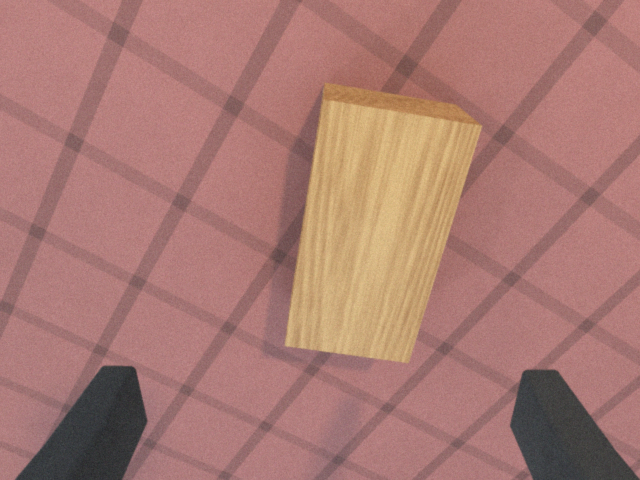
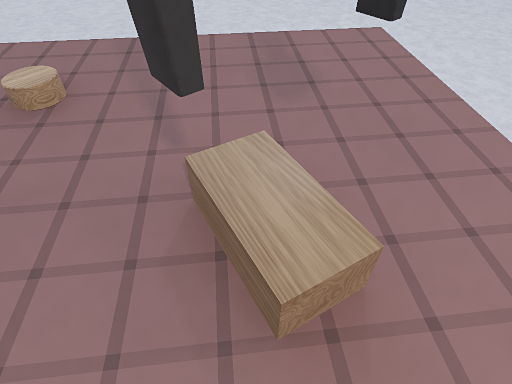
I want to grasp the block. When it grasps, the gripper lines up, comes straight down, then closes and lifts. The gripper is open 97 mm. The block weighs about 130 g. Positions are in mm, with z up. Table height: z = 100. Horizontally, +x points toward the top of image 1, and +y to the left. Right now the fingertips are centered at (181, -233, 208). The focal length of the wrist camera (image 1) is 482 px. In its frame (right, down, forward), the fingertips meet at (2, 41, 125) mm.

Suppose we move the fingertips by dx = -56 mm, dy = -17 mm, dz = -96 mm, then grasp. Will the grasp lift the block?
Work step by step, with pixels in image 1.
Open fingertips: (264, 337) and (462, 339)
Their height above the table: 11 mm
Way in: clear.
The fingers overlap it by 26 mm from their tips.
They meet a corner or a slope.
That's too steep for friction to hold.
Answer: No.

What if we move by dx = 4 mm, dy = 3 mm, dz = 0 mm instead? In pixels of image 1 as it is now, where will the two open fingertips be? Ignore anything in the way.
(128, 385) and (506, 389)

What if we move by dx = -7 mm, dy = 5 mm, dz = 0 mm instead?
(129, 415) and (493, 419)
